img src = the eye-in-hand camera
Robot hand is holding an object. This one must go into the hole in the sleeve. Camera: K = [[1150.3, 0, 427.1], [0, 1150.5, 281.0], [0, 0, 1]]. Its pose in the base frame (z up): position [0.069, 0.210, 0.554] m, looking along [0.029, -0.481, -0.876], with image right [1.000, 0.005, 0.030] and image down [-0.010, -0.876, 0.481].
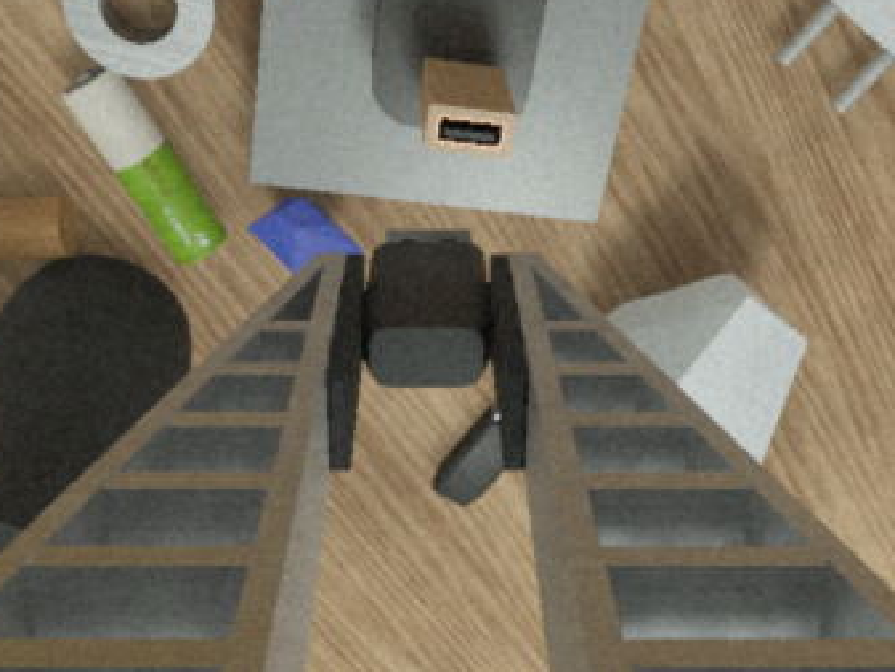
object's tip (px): [428, 244]
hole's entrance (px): [470, 132]
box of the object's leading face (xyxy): [385, 228, 471, 259]
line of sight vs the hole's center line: 22°
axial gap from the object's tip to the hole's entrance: 61 mm
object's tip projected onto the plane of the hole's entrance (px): [418, 95]
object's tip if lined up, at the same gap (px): [496, 289]
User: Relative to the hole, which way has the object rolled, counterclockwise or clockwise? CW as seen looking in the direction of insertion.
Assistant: counterclockwise
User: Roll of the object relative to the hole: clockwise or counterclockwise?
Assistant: counterclockwise
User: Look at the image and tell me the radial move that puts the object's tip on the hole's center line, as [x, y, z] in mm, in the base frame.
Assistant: [9.9, -7.4, 0.0]
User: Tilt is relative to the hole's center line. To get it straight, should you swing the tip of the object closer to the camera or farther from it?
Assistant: closer
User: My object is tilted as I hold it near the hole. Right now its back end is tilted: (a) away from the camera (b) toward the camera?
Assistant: b
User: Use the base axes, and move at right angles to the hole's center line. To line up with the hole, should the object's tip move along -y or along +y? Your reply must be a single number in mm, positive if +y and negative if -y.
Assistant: -7
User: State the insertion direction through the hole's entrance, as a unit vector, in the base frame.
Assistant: [0.00, 0.00, -1.00]
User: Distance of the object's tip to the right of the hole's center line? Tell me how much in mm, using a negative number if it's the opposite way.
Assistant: -9
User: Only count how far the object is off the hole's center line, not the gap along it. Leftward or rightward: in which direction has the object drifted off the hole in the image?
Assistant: Leftward
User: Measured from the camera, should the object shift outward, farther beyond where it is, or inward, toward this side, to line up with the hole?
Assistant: Outward
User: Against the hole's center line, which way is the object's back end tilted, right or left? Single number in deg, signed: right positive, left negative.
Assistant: -1
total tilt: 10°
